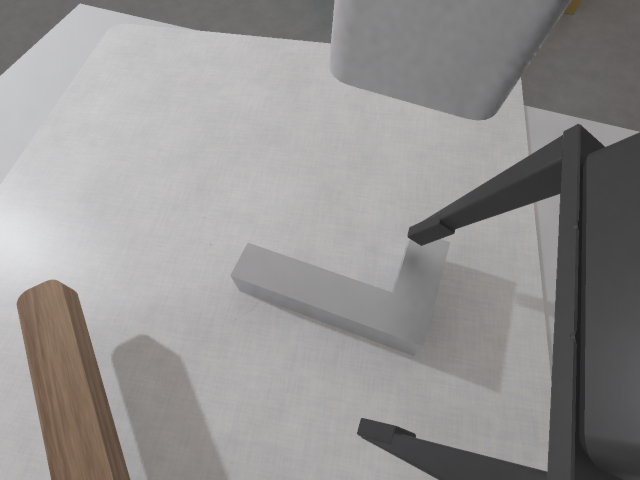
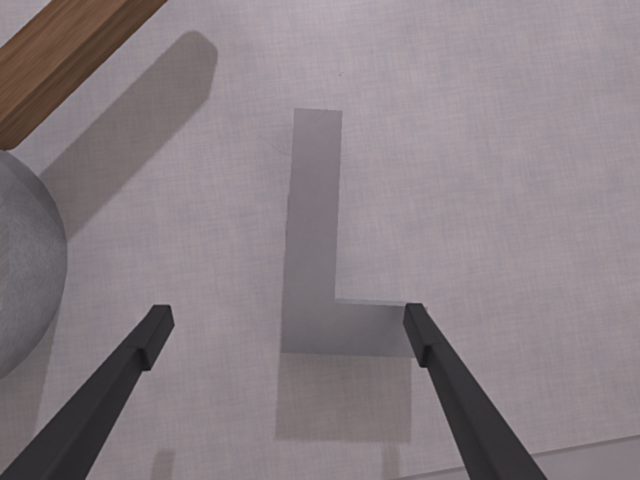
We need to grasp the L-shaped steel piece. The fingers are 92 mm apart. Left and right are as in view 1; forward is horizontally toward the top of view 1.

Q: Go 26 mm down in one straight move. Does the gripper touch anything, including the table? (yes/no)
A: yes
